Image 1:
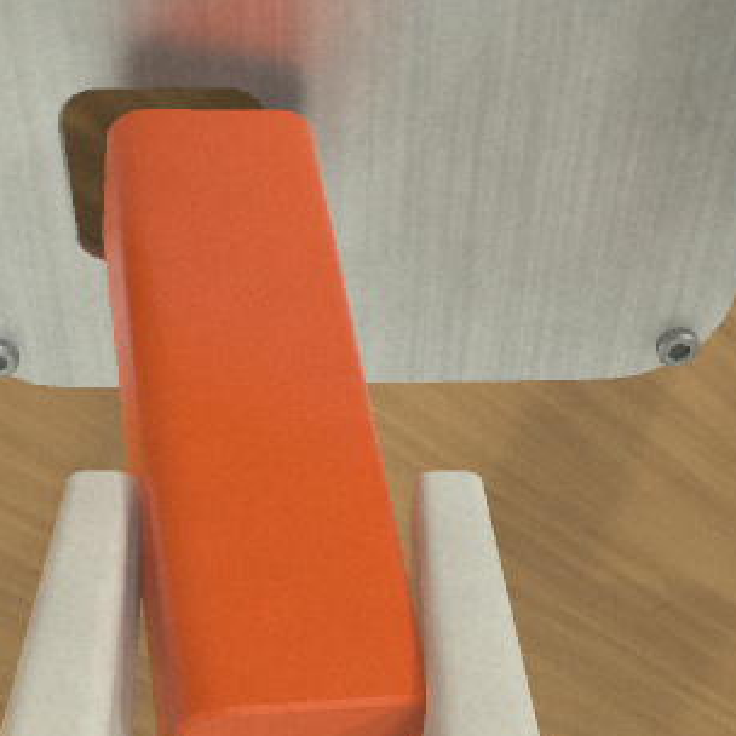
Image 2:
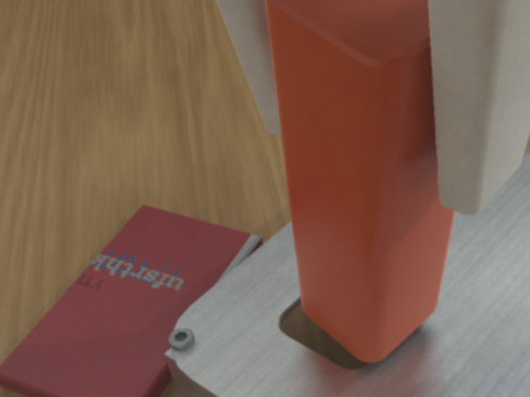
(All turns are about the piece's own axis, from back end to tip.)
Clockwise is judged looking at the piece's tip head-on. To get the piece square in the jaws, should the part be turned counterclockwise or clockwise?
clockwise
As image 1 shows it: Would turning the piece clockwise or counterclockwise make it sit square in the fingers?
counterclockwise
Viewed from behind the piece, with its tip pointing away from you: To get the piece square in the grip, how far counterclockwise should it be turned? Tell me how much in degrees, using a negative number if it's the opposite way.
8
